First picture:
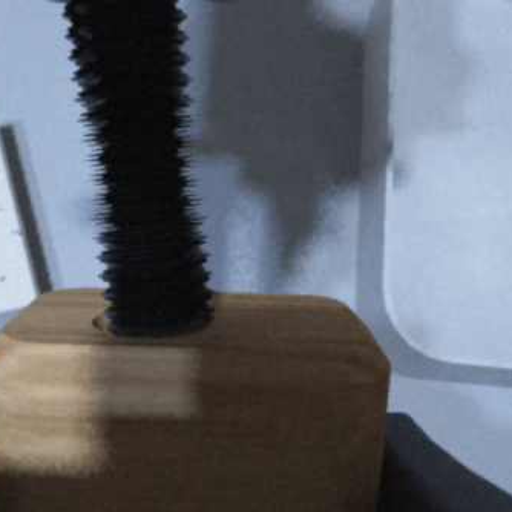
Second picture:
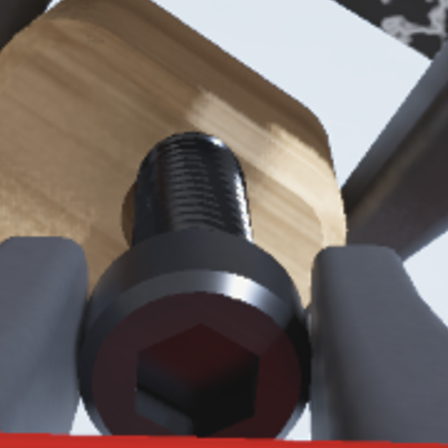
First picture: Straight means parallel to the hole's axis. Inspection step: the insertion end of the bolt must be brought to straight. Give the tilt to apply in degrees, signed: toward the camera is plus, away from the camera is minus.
-3.8°
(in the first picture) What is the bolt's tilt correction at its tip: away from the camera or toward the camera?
The tip needs 3.8° away from the camera.
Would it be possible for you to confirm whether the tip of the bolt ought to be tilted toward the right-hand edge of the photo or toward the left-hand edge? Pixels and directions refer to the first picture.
It ought to be tilted toward the left-hand edge.
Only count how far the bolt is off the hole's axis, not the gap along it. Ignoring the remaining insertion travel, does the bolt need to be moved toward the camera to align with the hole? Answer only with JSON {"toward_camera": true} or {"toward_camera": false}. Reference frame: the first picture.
{"toward_camera": false}
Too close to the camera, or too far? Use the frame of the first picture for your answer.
Too close.
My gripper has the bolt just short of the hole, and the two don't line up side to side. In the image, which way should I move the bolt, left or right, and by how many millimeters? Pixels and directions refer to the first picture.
Left, 1 mm
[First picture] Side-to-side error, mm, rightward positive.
1 mm
